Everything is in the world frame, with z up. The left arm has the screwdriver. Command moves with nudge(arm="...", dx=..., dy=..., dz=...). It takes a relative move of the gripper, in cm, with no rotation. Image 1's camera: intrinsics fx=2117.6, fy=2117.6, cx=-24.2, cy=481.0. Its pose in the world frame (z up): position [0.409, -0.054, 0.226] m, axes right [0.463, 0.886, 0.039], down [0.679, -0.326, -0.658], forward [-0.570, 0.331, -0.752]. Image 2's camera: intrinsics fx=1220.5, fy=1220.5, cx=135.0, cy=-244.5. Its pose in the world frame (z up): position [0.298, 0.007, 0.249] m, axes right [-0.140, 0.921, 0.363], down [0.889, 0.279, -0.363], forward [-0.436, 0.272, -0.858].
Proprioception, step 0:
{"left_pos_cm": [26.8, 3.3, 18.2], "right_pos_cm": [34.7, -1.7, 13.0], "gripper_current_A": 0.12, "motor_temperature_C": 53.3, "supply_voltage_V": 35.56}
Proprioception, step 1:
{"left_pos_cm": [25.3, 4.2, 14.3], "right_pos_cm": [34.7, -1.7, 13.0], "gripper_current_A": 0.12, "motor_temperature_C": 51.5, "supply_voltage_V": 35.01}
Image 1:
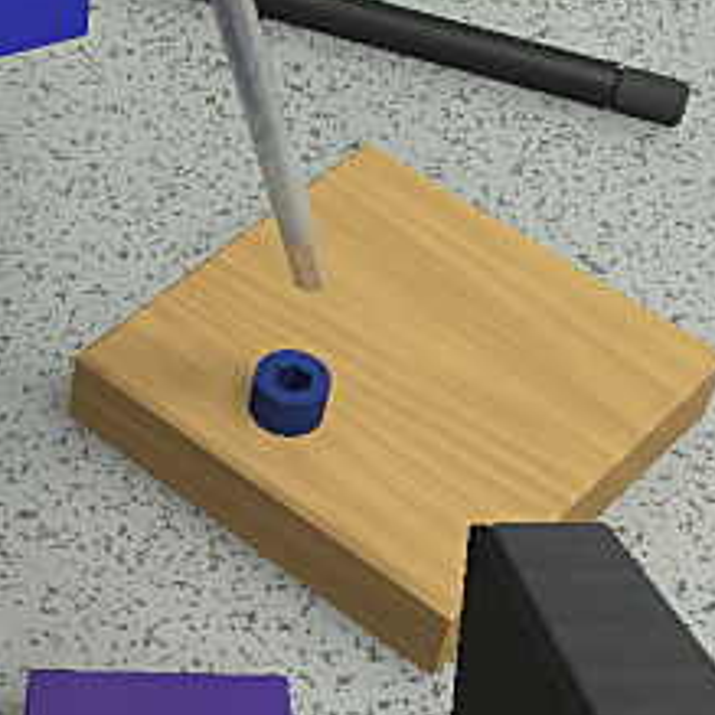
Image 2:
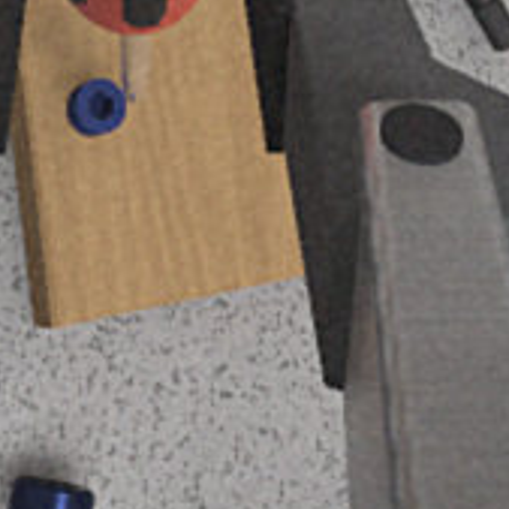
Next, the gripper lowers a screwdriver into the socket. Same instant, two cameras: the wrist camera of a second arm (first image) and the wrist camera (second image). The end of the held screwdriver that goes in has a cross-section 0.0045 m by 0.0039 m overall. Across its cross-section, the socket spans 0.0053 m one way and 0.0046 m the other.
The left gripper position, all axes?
[25.3, 4.2, 14.3]
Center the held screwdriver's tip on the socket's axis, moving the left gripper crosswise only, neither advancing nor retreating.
nudge(arm="left", dx=0.0, dy=0.0, dz=0.0)
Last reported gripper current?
0.12 A
